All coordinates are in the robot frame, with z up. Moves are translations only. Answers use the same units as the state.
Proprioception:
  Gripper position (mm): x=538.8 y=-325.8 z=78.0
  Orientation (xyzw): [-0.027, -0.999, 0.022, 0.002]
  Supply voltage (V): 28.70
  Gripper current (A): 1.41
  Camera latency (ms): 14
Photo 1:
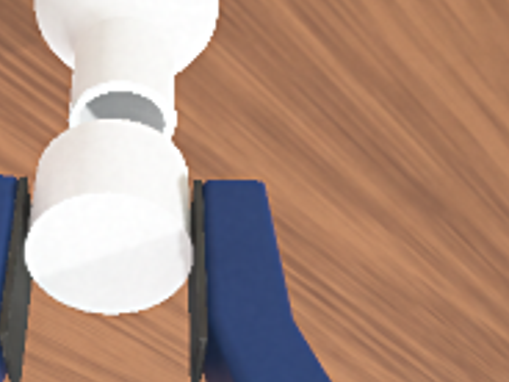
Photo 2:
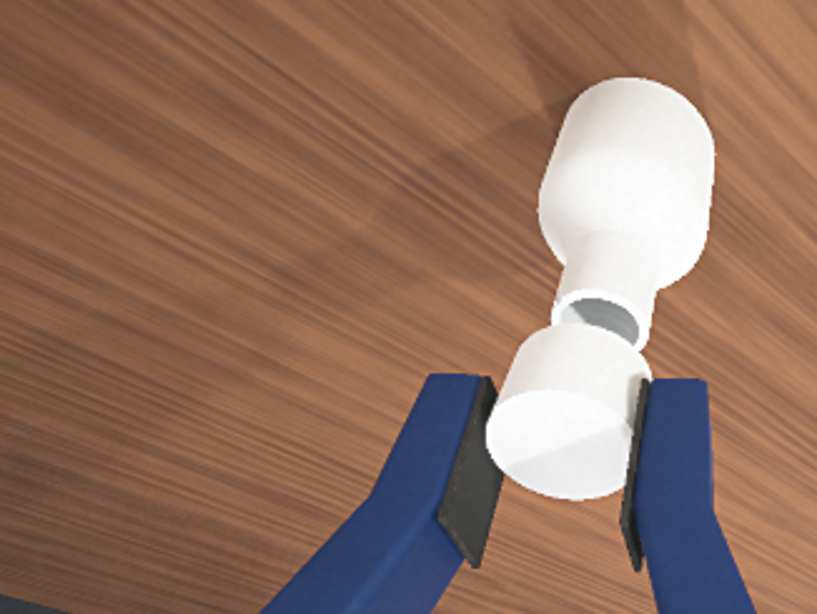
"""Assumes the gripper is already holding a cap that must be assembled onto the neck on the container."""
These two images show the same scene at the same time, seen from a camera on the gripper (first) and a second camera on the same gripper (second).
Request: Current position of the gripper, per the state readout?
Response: x=538.8 y=-325.8 z=78.0
